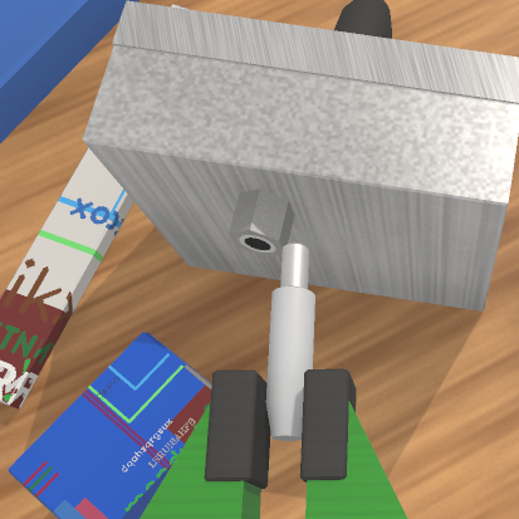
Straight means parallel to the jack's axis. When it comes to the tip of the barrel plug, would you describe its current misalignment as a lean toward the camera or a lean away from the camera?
Away

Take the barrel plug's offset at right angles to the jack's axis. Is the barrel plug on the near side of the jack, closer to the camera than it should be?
Yes

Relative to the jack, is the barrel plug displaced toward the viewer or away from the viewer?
Toward the viewer

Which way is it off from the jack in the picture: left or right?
Right

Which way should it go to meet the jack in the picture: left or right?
Left

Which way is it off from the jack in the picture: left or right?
Right

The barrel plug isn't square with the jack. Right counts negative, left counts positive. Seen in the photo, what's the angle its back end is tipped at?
-9°
